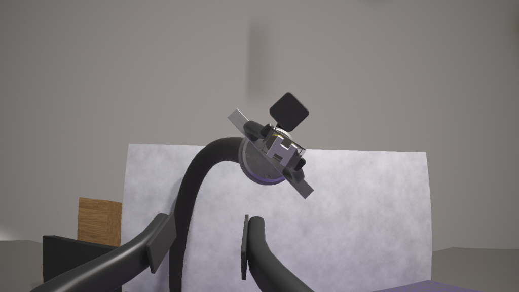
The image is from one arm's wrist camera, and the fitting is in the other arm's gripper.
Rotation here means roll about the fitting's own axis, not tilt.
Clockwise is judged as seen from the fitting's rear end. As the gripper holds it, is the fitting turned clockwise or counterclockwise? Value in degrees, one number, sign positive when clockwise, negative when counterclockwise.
15
